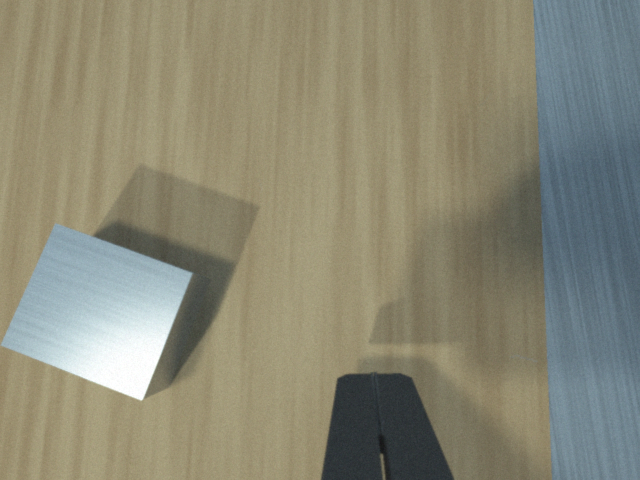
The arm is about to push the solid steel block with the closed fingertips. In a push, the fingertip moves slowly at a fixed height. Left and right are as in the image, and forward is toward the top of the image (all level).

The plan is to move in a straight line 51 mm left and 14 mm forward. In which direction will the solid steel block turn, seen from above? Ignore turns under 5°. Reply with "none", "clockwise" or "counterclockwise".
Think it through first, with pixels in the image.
The push goes from (373, 381) to (148, 319).
In the image, it goes mostly left.
The center of mass is at (114, 309). Projected to the push's height, it's at (109, 309).
The push's line passes through the center of mass.
Pushing left, through the center of mass, slides it with almost no turn.
Answer: none

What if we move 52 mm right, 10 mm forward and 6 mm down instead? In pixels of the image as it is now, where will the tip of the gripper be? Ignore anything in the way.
(590, 336)

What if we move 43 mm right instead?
(569, 381)
